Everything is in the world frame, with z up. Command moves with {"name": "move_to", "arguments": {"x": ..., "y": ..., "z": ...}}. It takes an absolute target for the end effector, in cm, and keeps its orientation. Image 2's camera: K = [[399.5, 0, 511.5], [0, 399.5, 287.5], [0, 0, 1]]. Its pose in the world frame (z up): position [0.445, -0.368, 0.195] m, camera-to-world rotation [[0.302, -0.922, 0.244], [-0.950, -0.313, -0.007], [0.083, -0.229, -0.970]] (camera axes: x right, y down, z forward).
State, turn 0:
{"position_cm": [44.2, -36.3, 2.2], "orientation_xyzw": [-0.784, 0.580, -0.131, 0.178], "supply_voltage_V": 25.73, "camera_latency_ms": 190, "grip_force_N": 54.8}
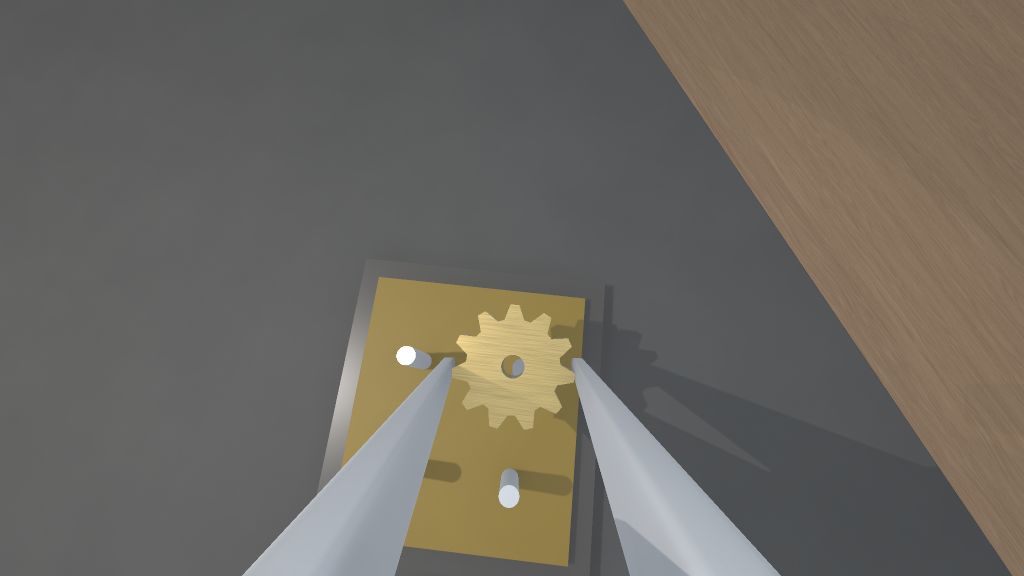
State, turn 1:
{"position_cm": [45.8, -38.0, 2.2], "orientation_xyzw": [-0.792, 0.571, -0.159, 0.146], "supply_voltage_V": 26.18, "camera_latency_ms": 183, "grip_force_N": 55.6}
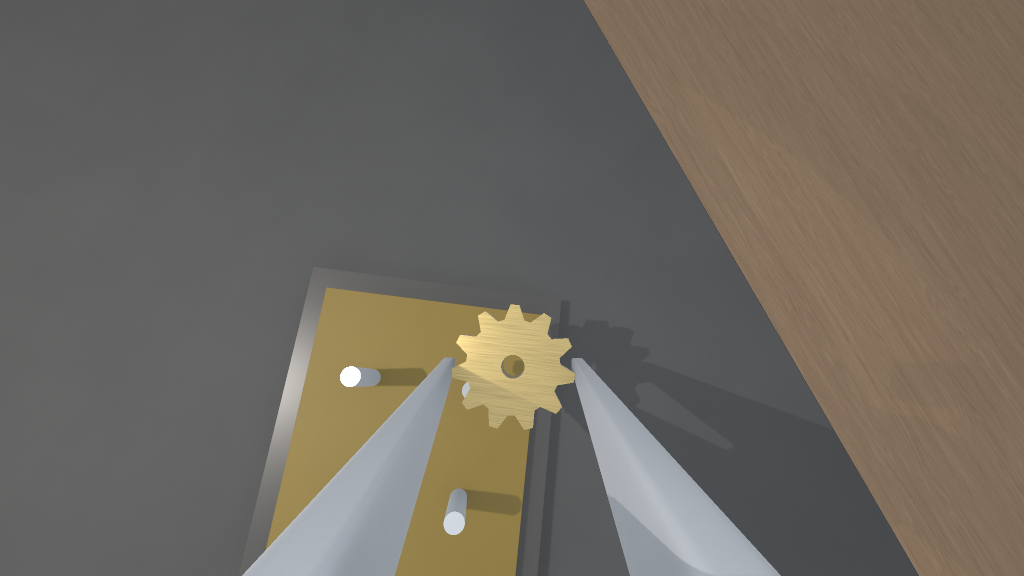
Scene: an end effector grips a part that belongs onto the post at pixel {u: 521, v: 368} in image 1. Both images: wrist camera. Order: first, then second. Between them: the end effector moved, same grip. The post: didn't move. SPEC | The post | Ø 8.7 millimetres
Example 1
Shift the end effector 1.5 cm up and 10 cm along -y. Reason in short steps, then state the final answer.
Now at [45.8, -38.0, 2.2]
Move by [0.0, -10.0, 1.5]
x: 45.8 + 0.0 = 45.8
y: -38.0 - 10.0 = -48.0
z: 2.2 + 1.5 = 3.7
=> {"name": "move_to", "arguments": {"x": 45.8, "y": -48.0, "z": 3.7}}

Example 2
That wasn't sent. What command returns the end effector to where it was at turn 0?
{"name": "move_to", "arguments": {"x": 44.2, "y": -36.3, "z": 2.2}}
